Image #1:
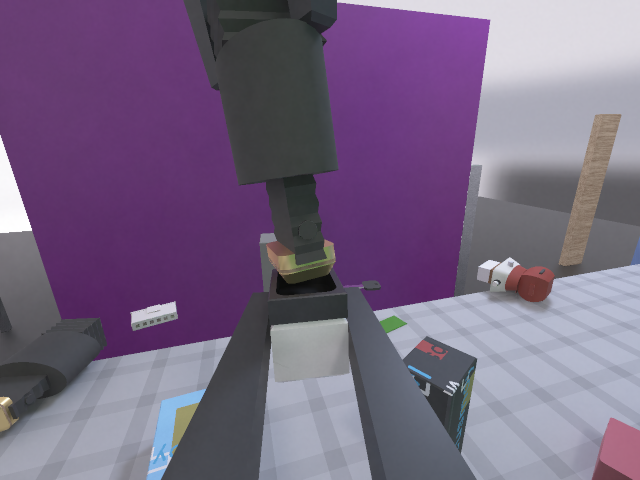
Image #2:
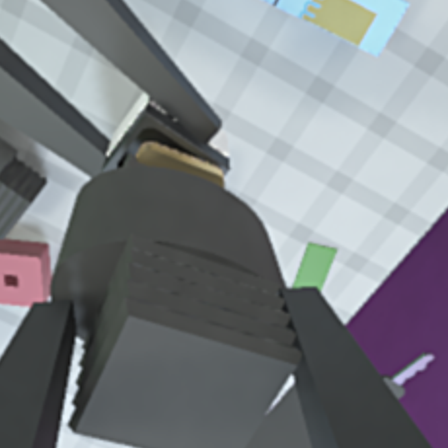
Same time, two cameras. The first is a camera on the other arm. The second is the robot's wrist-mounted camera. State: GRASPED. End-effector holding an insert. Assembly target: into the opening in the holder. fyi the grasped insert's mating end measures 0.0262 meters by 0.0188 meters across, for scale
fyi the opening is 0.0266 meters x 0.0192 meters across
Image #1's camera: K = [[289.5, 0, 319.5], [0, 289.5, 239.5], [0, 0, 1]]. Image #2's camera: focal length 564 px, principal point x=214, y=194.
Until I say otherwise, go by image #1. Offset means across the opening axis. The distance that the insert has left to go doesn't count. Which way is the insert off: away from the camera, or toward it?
away

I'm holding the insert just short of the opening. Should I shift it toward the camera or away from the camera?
I should shift it toward the camera.

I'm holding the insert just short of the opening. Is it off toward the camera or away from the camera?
It's off away from the camera.

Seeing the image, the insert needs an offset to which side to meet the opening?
The right

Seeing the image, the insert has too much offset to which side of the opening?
The left

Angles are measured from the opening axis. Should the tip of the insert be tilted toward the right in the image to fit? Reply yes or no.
no
